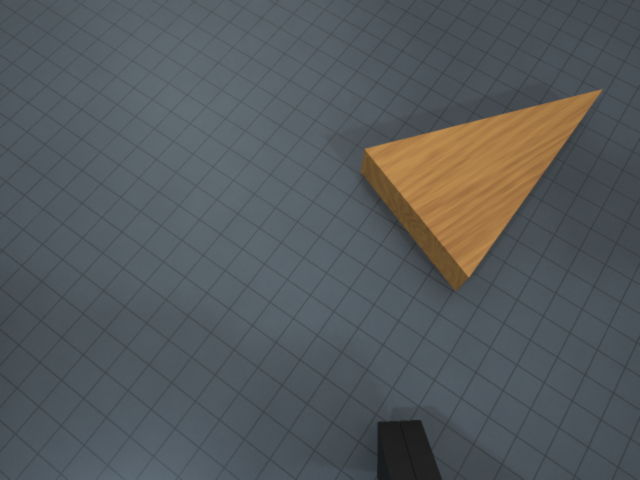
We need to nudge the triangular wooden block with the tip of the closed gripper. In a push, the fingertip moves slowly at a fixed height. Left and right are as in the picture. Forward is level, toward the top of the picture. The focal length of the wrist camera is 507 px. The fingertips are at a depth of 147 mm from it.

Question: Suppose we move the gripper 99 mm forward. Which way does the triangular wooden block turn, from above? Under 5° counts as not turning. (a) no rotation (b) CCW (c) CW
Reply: c
